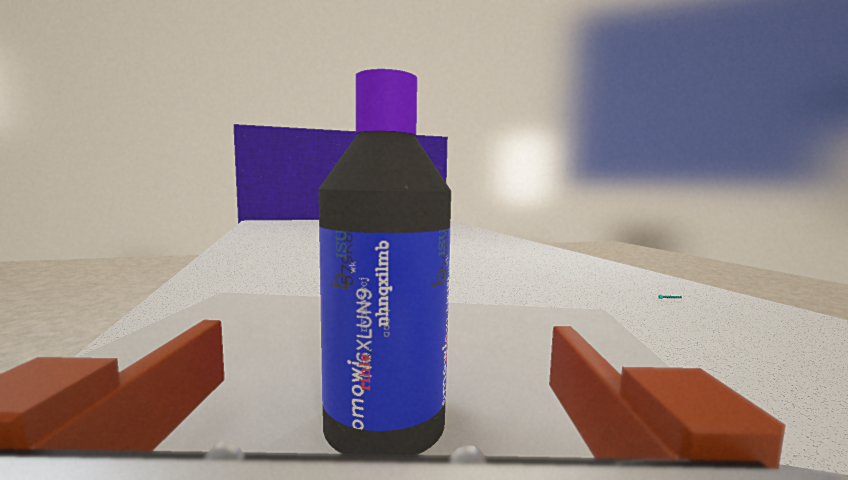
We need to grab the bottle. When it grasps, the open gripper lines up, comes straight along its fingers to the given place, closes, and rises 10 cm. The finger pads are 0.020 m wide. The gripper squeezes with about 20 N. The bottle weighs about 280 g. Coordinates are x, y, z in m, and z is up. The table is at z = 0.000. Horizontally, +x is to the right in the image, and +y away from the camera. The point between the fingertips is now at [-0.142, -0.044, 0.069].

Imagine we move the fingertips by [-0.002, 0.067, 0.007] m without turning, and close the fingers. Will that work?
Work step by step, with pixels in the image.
Open fingertips: [290, 276] and [501, 280]
Their height above the table: 0.076 m
Way in: clear.
The fingers overlap it by 0.026 m from their tips.
Width at the pads: 0.059 m
Once gripped, the pads press on it about 15° from head-on.
Weight: about 280 g
Center of mass: [385, 289]
The pads can hold that.
Answer: Yes.
